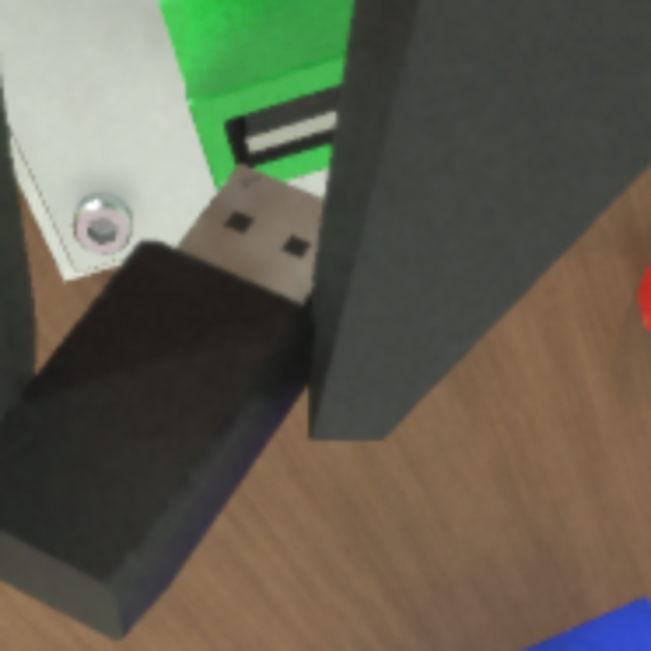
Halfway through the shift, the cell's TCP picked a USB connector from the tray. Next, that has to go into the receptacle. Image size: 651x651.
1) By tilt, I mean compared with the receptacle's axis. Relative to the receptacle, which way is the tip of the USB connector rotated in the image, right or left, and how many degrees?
Right, 32 degrees
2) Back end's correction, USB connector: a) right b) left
a
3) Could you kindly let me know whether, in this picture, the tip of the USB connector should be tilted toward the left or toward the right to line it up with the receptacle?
The tip should be tilted toward the left.
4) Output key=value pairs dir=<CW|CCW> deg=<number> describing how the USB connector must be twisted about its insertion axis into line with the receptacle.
dir=CCW deg=19
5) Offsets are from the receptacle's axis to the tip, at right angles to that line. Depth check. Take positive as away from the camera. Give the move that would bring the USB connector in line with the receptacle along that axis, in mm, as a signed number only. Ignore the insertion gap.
+0.7
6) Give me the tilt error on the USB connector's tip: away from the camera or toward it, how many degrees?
Toward the camera, 6°
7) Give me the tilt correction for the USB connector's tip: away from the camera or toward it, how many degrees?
Away from the camera, 6°
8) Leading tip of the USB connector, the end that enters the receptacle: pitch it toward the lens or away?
Away
